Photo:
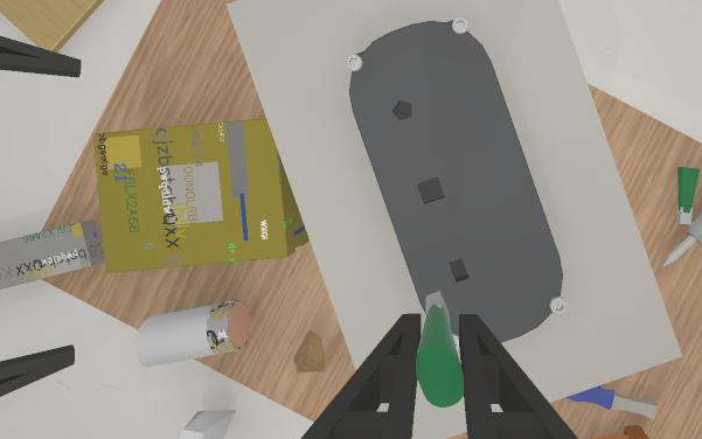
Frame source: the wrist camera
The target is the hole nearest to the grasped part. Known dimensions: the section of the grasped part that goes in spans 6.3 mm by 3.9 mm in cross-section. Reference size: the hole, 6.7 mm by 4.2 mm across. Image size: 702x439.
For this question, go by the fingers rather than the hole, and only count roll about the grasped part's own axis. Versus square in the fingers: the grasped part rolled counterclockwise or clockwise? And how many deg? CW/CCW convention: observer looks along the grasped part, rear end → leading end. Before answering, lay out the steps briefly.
Across its leading end, its midline runs from (430, 306) to (444, 301)
Square in the fingers, that would run from (430, 303) to (444, 303)
So it's rolled about 22° counterclockwise
=> 22° counterclockwise
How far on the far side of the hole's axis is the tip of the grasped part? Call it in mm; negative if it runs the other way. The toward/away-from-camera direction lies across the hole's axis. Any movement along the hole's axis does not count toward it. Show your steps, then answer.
Leading end at (437, 303), hole at (459, 270)
Gap along the axis ≈ 18.5 mm
Pushed straight in, it lands at (437, 280)
Its miss has a component of 8.2 px farther from the camera
Scale that way ≈ 3.26 px/mm
Offset = 8.2 / 3.26 = 2.5 mm
=> 2.5
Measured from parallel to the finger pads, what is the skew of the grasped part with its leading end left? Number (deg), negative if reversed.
1
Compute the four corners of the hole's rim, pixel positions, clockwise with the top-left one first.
(448, 262), (462, 257), (469, 278), (456, 282)
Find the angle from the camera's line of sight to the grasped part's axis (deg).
23
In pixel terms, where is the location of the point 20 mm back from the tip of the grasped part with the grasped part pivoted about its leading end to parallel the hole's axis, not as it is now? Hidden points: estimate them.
(437, 340)
